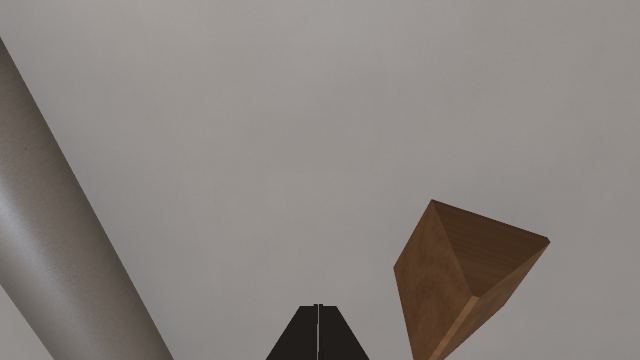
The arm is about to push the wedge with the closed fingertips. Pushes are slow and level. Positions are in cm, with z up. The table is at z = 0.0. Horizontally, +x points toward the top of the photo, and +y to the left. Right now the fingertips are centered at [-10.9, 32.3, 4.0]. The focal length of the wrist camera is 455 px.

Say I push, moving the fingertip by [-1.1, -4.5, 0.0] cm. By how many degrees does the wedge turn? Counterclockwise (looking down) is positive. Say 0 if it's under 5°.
31

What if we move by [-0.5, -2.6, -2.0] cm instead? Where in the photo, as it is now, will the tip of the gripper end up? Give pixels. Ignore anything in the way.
[397, 288]

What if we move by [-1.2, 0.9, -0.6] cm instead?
[289, 336]

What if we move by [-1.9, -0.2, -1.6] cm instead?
[323, 327]

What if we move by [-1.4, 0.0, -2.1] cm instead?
[318, 307]

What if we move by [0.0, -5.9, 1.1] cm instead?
[542, 354]

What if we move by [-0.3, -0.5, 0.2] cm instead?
[336, 335]
